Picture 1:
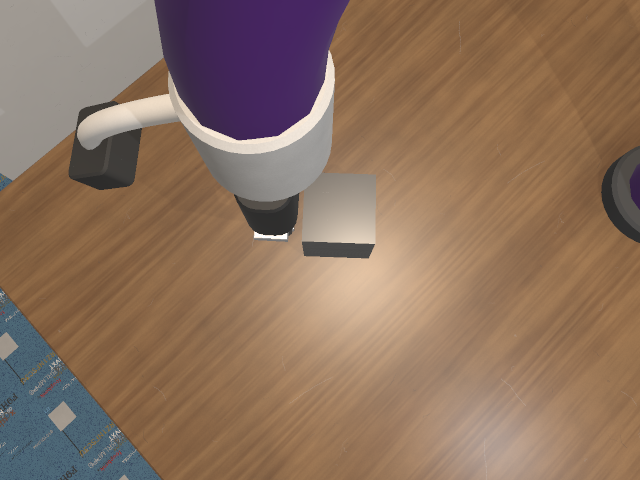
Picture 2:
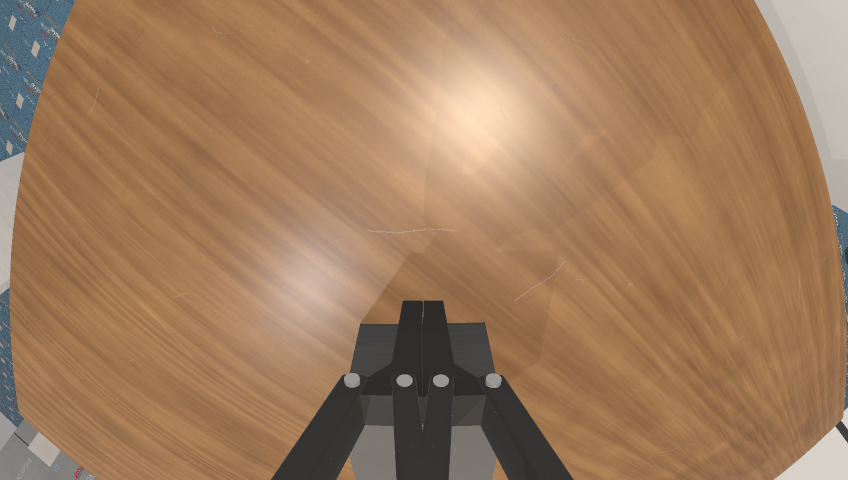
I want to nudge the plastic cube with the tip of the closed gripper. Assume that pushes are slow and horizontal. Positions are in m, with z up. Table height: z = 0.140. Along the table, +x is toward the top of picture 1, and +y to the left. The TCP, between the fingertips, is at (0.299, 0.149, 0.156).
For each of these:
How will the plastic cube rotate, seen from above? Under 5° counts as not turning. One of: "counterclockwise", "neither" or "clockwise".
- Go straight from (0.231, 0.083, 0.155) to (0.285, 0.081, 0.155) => counterclockwise
